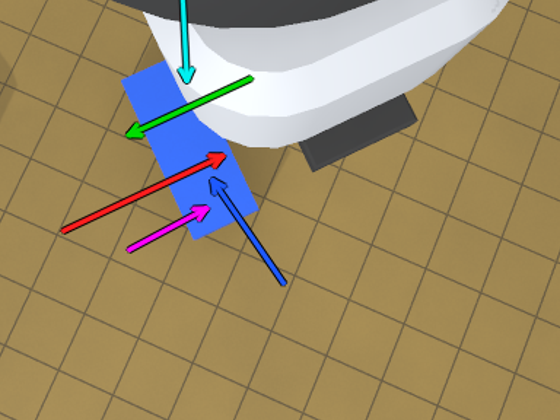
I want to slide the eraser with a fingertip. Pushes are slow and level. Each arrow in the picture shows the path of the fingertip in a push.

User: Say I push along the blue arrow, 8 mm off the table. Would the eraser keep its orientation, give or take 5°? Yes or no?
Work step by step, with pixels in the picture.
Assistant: The push goes from (283, 283) to (212, 180).
In the picture, it goes mostly up.
The center of mass is at (190, 146).
The push's line passes through the center of mass.
Pushing up, through the center of mass, slides it with almost no turn.
Answer: Yes
